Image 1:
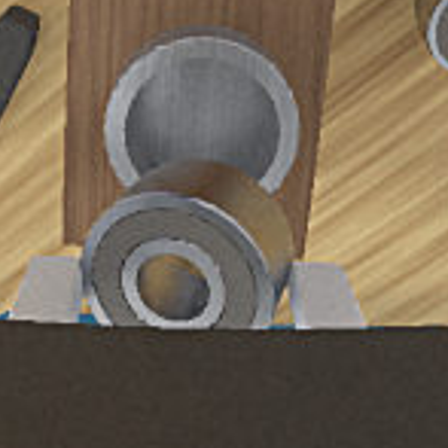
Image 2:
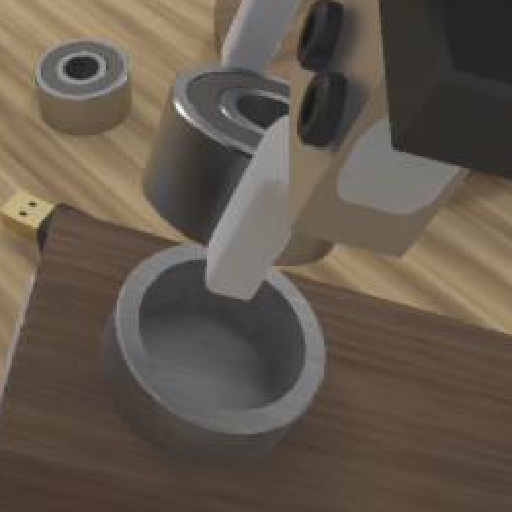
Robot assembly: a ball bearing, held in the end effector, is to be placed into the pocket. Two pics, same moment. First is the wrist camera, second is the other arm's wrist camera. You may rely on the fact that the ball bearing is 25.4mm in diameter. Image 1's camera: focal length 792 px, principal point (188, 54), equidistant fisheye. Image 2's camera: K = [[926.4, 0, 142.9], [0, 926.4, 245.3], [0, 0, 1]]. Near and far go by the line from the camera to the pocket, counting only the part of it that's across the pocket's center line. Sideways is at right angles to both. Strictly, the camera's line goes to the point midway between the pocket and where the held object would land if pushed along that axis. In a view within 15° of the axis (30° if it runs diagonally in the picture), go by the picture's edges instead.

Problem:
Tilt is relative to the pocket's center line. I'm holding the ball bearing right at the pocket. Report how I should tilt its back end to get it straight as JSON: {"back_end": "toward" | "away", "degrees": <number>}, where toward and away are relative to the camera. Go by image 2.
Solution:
{"back_end": "toward", "degrees": 17}
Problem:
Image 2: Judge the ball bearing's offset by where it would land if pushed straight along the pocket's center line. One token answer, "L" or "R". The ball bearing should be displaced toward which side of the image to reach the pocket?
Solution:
R
